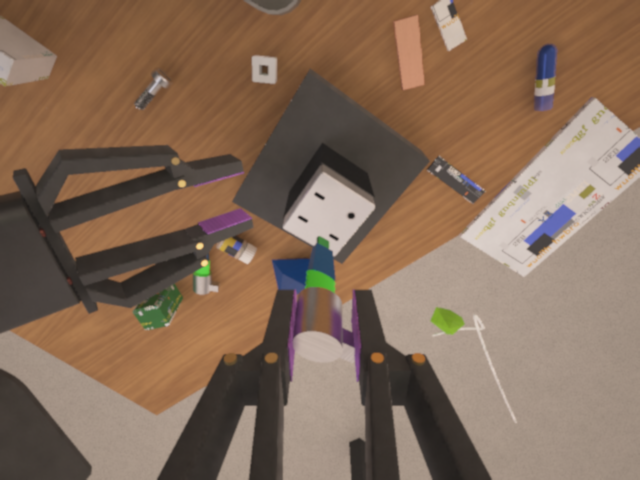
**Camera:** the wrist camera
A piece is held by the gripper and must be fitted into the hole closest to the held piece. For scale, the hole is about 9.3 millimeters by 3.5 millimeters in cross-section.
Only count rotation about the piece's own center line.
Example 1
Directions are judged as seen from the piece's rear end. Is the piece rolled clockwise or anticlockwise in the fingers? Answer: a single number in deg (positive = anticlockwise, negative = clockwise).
-31.7

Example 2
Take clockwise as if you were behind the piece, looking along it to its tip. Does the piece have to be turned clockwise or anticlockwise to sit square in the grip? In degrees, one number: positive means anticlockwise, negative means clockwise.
31.7
